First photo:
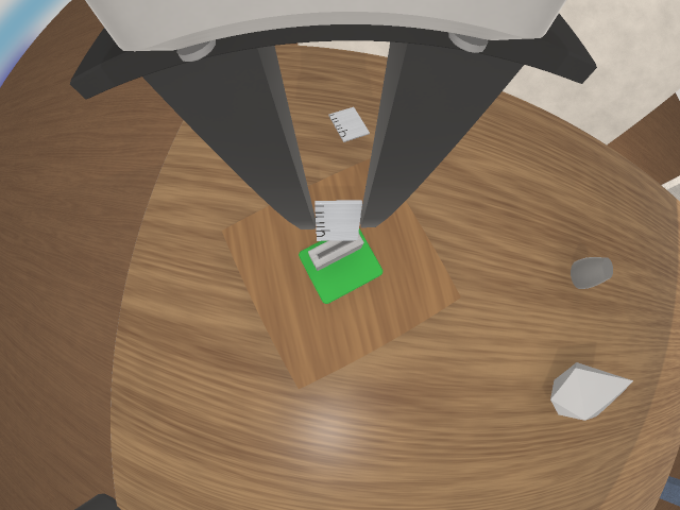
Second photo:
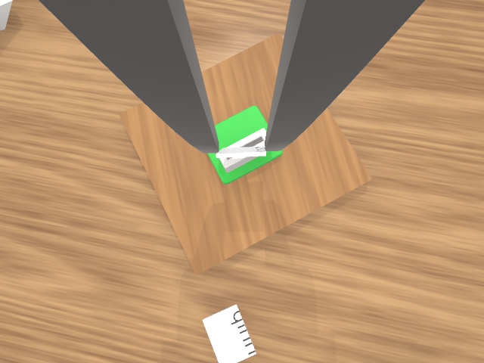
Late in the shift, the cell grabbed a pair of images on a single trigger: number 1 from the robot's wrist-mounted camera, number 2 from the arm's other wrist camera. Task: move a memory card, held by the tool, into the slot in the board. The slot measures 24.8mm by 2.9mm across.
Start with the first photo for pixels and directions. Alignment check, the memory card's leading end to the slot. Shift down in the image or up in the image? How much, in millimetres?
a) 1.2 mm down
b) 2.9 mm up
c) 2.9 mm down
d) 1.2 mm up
c
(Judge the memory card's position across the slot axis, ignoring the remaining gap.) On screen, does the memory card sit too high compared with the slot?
Yes
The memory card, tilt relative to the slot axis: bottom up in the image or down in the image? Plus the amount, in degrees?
Down, 22 deg
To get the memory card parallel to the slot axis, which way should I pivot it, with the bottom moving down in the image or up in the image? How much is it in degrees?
Up, 22 deg
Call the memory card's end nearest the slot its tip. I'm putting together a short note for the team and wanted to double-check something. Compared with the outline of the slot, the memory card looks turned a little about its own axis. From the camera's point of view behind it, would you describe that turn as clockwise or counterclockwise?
Clockwise
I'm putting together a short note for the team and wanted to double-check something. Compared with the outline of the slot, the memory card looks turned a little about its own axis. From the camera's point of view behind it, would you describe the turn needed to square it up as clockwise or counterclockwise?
Counterclockwise
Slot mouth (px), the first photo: (336,247)
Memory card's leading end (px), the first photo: (337,239)
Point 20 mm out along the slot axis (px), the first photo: (336,238)
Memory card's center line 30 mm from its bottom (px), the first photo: (338,204)
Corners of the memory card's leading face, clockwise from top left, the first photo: (316,238), (357,237), (357,240), (316,241)
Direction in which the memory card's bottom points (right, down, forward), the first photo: [-0.03, 0.55, 0.84]
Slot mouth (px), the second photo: (244,147)
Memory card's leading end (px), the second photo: (243,148)
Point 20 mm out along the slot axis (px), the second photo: (243,136)
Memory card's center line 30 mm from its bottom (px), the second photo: (241,154)
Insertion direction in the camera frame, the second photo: [0.04, 0.18, 0.98]
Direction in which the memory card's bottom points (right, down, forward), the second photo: [0.04, -0.20, 0.98]
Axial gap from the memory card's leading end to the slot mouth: 7.1 mm
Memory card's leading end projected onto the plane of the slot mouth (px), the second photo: (243,152)
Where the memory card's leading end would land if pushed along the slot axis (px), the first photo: (336,242)
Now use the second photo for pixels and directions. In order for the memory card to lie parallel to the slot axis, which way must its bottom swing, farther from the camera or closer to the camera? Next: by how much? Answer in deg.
Closer, 21 deg
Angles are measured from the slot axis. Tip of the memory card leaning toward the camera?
No
